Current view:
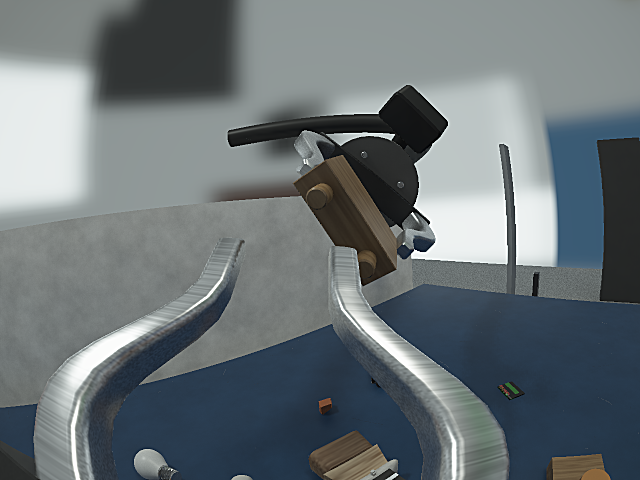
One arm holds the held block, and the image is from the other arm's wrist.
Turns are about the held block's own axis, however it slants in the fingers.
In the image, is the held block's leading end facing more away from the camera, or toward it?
Toward

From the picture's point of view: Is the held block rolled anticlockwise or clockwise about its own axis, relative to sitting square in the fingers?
Clockwise

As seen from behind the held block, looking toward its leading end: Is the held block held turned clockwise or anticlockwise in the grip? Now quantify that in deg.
Anticlockwise, 18°

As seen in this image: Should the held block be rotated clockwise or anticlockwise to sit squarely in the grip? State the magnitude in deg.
Anticlockwise, 18°
